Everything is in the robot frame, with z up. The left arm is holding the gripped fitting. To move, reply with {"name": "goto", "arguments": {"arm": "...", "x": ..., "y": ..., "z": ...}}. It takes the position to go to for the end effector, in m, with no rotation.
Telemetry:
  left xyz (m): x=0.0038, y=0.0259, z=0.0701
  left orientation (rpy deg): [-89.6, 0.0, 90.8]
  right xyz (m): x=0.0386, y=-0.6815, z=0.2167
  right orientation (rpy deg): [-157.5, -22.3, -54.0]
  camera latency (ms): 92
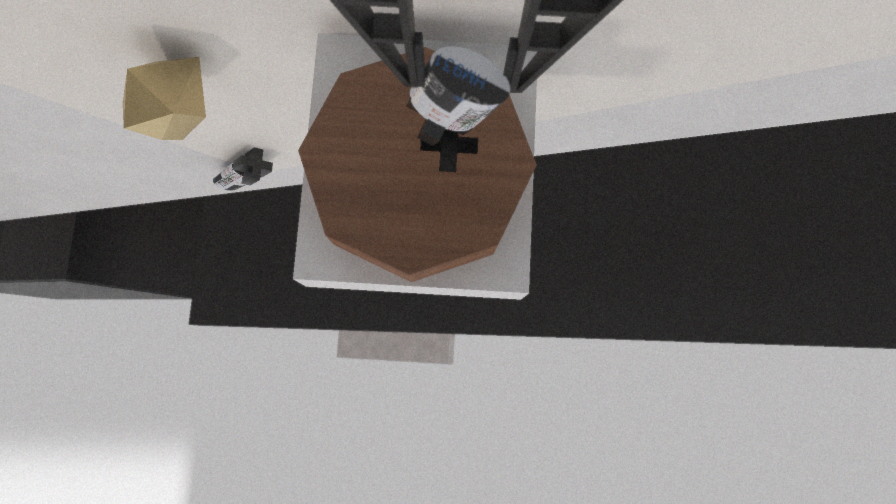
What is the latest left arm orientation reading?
[-89.6, 0.0, 90.8]
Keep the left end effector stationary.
{"name": "goto", "arguments": {"arm": "left", "x": 0.0038, "y": 0.0259, "z": 0.0701}}
